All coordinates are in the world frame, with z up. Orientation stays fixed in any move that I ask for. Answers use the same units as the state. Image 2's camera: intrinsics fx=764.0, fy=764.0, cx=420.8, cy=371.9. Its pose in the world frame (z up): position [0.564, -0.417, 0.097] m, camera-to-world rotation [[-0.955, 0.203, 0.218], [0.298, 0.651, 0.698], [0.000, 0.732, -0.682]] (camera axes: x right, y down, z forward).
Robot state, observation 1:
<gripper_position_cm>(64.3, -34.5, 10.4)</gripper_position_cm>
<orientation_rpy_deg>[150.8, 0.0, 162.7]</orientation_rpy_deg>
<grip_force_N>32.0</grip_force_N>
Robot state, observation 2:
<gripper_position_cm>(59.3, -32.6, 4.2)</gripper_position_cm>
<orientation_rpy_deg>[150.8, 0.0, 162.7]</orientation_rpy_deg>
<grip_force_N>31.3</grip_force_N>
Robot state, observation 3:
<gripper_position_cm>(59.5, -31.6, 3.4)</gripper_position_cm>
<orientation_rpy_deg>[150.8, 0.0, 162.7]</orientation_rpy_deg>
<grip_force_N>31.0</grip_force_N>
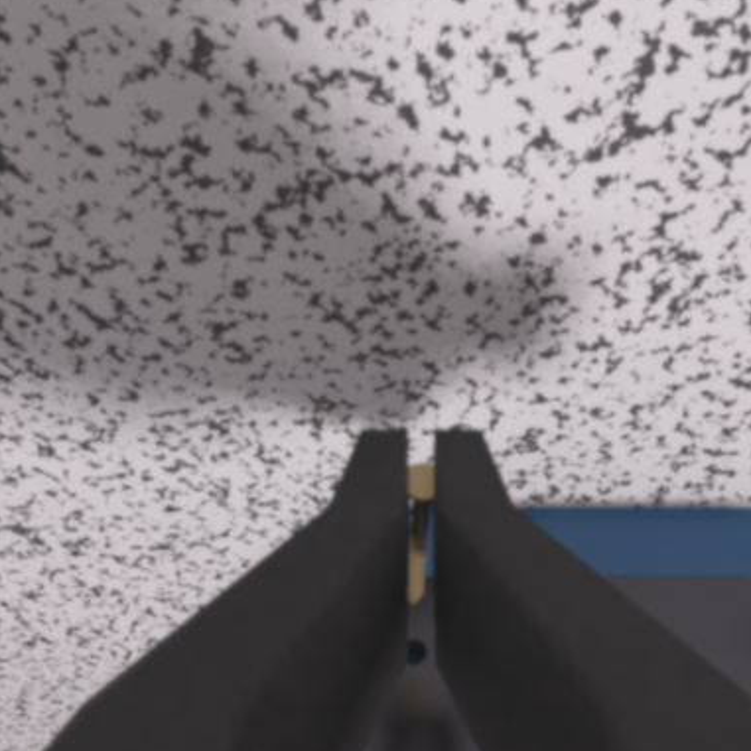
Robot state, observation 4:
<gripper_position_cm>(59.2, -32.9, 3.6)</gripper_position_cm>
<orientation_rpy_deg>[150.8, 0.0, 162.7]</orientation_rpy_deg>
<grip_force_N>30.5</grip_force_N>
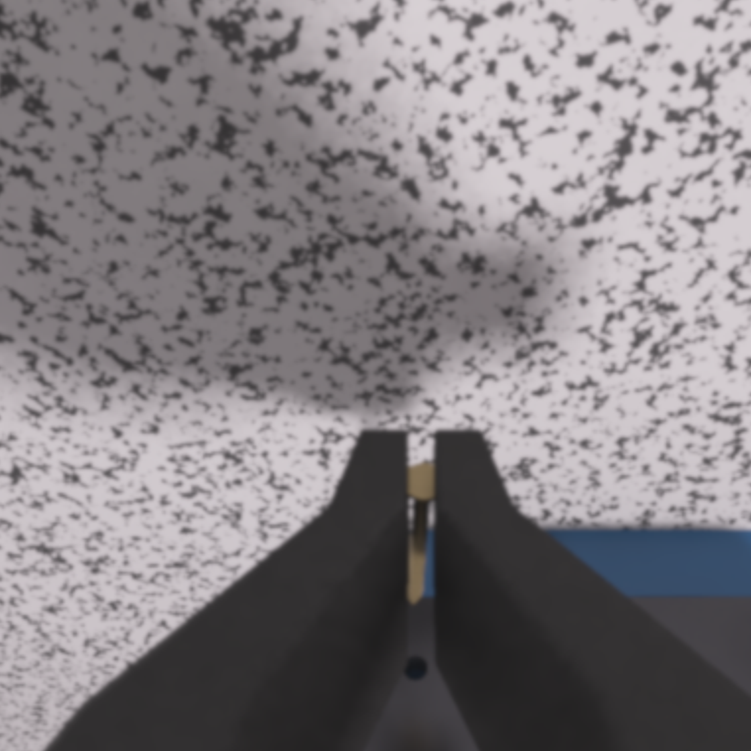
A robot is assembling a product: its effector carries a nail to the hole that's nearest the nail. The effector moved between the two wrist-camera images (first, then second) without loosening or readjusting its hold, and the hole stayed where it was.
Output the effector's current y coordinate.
-32.9 cm
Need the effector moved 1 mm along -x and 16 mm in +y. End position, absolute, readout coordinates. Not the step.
(59.1, -31.3, 3.6)
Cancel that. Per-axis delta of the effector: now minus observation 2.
(-0.1, -0.3, -0.6)
